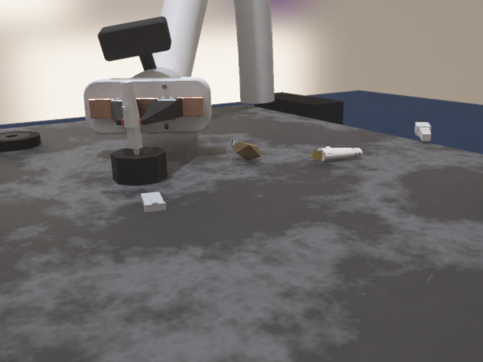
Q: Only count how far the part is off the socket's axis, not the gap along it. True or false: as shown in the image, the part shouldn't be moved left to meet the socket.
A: True
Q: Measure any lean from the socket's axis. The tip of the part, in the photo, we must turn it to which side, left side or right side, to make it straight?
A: left
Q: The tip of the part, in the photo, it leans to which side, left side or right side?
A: right
